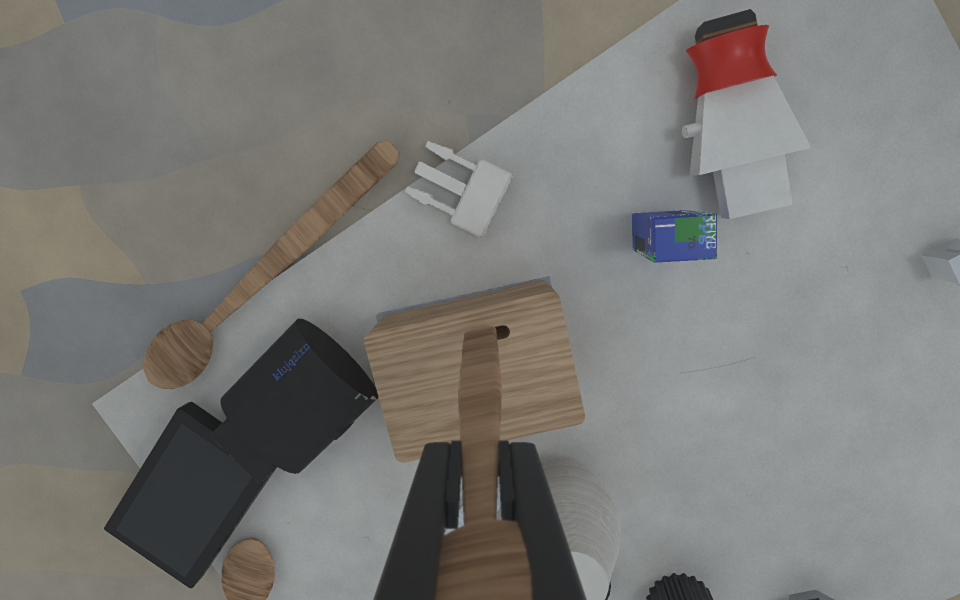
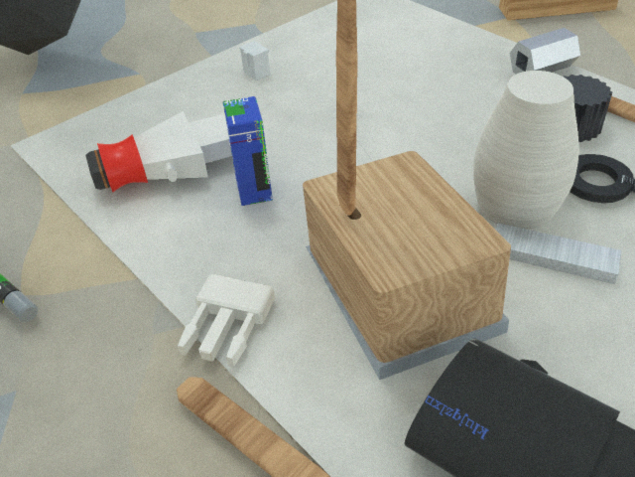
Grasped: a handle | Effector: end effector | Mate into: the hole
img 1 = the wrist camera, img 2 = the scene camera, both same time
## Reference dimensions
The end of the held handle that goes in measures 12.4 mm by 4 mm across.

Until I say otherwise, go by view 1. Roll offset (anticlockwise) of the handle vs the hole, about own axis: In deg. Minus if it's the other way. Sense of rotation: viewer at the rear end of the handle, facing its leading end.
-0.5
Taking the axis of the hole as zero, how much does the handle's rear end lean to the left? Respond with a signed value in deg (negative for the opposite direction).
-0.3
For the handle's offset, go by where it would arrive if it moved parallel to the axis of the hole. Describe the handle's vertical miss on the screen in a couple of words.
Too far up
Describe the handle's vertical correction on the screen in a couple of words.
Move it down
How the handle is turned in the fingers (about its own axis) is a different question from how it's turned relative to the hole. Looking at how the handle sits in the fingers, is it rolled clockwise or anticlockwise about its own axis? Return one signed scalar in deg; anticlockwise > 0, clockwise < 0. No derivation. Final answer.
+12.6
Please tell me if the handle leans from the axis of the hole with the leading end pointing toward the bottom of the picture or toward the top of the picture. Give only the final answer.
up
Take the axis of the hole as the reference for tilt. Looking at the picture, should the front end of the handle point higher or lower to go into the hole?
lower
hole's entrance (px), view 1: [492, 334]
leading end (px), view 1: [480, 330]
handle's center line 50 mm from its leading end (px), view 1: [480, 376]
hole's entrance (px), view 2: [350, 209]
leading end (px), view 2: [346, 209]
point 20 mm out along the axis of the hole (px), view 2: [347, 167]
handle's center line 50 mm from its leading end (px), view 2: [346, 91]
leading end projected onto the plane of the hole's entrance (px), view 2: [346, 217]
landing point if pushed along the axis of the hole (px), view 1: [480, 328]
